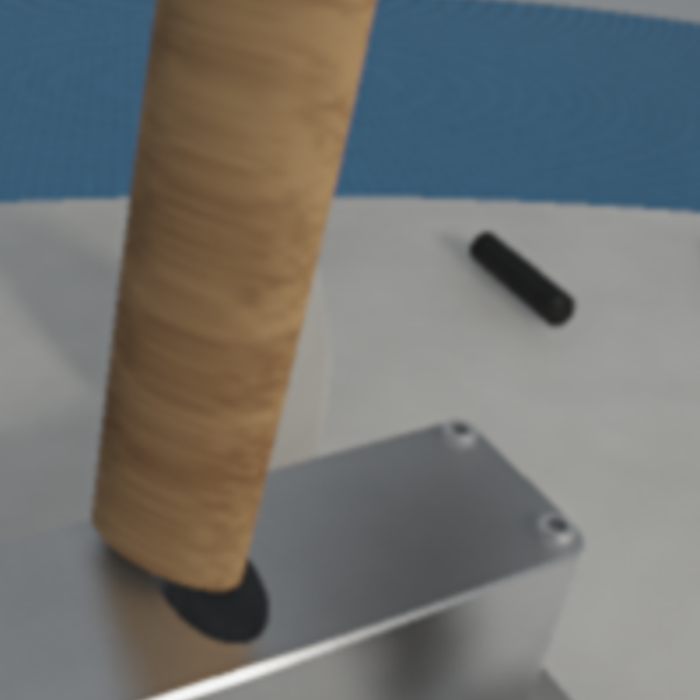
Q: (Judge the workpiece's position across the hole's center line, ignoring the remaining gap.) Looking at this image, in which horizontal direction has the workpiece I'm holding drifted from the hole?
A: To the left.
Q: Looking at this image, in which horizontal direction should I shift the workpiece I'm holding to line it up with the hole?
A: To the right.
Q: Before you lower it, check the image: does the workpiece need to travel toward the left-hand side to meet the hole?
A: No
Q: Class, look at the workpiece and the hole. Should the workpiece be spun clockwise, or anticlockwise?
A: clockwise
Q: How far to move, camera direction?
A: 4.1 mm toward the camera.
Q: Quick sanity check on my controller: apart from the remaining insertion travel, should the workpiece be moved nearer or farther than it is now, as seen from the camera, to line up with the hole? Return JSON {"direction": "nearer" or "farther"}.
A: {"direction": "nearer"}
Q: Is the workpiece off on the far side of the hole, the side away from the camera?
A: Yes
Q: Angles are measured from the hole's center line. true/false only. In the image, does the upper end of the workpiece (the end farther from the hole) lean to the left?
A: false
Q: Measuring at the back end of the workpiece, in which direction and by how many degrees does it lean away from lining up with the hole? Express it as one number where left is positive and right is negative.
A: -7.8°
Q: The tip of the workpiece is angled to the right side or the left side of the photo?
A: It is angled to the left side.
